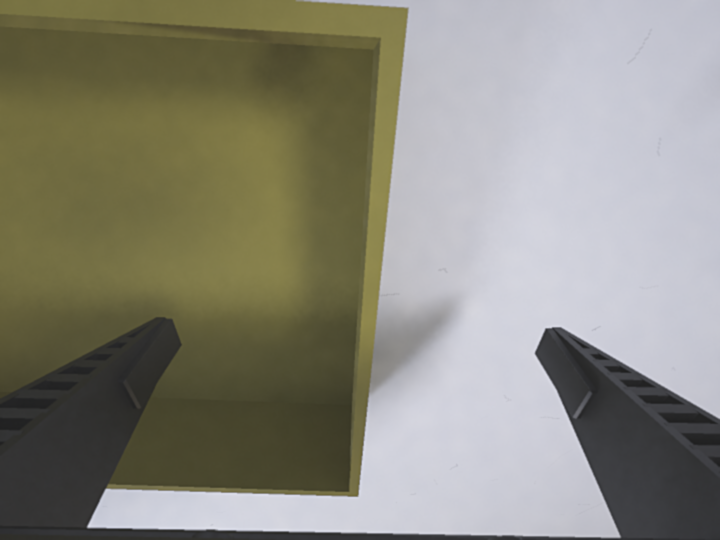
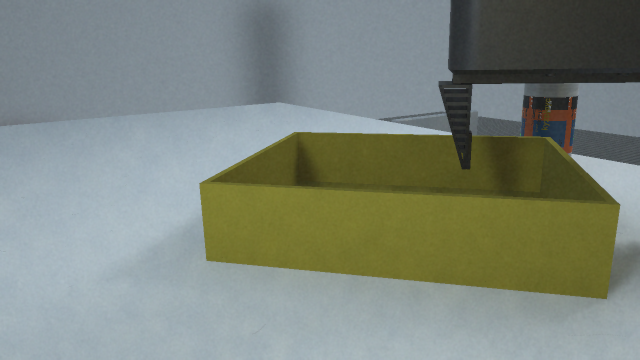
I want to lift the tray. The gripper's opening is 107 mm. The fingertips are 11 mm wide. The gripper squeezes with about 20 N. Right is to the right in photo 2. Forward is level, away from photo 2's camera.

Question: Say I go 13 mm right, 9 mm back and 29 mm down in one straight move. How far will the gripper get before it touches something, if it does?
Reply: All the way
